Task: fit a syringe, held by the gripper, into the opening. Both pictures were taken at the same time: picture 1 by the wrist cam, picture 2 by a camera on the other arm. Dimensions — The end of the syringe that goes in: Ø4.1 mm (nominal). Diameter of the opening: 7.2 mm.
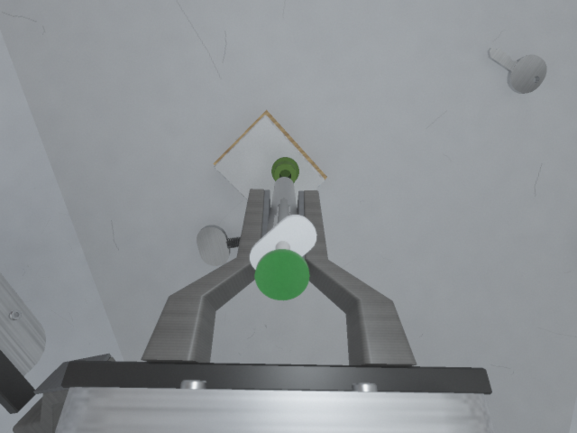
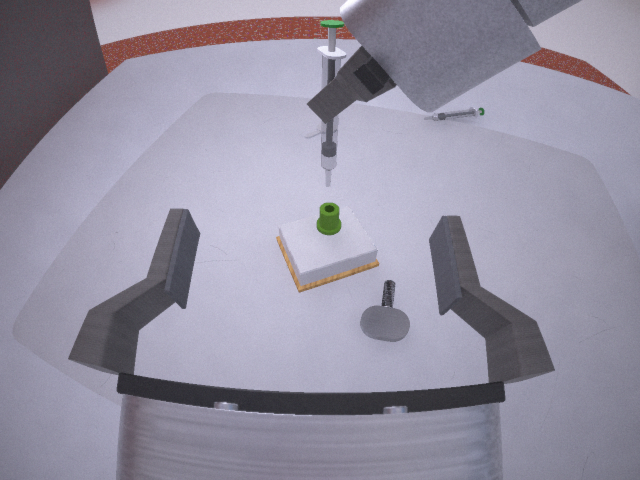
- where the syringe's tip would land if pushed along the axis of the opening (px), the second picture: [327, 208]
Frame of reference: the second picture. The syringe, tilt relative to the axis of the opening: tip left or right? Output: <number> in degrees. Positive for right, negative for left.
0
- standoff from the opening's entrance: 20 mm
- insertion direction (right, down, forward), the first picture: [-0.01, -0.31, 0.95]
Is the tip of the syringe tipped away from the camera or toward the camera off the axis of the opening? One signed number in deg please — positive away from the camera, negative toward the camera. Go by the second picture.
0
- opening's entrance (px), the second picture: [329, 208]
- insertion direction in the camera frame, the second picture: [-0.01, 0.66, 0.75]
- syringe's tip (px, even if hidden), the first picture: [284, 180]
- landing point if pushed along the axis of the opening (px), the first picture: [284, 173]
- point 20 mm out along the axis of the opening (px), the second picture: [330, 186]
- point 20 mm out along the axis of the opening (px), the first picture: [285, 182]
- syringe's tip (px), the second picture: [327, 185]
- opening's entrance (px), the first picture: [285, 175]
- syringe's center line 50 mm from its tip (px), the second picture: [329, 116]
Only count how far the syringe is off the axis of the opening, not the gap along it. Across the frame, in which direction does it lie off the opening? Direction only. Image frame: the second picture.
left
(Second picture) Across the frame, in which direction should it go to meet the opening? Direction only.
right
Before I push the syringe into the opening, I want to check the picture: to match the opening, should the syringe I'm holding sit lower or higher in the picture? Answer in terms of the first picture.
lower
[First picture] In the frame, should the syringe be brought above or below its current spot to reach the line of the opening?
Below
